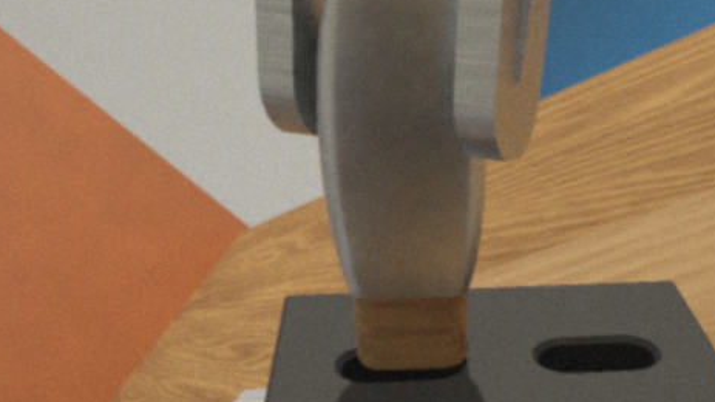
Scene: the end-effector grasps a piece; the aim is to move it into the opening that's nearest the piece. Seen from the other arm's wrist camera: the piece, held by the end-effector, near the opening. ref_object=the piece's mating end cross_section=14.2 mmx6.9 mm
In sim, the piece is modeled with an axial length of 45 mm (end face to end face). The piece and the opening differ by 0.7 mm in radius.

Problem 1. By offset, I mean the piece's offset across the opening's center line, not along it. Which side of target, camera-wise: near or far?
Far.

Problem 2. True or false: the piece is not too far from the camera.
False

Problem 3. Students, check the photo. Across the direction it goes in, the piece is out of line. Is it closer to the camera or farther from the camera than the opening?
Farther

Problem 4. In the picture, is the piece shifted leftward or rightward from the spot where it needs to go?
It's shifted rightward.

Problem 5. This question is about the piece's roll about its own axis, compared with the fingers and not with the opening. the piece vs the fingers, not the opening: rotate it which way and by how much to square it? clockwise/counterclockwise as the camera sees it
clockwise, 26°

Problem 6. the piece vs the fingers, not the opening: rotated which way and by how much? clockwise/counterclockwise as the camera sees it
counterclockwise, 26°
